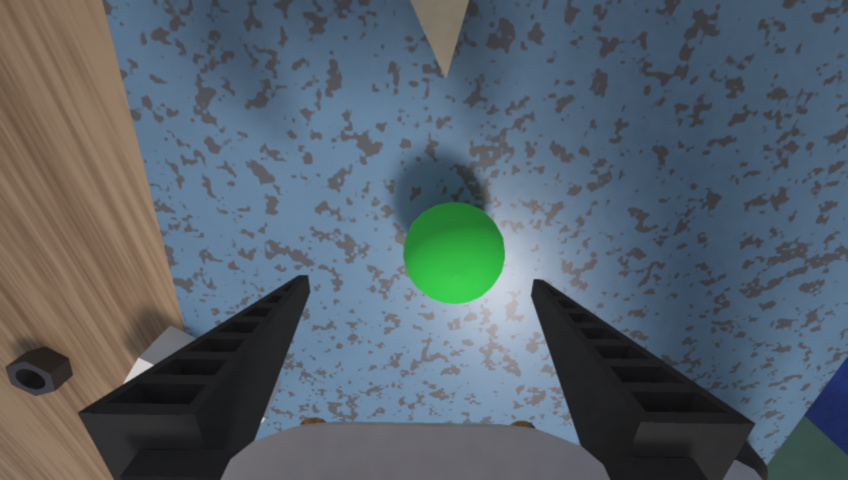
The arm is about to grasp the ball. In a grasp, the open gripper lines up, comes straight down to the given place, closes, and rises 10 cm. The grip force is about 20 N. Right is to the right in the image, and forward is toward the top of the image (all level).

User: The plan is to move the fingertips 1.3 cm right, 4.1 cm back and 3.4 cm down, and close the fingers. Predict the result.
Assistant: The fingers miss it, and close on air.

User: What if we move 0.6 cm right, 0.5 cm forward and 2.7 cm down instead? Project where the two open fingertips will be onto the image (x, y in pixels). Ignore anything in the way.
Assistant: (340, 238) and (531, 242)

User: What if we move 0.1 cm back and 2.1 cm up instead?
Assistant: (290, 321) and (549, 326)

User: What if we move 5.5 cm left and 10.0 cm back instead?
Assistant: (222, 461) and (390, 463)

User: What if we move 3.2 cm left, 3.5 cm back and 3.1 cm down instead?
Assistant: (271, 310) and (440, 313)
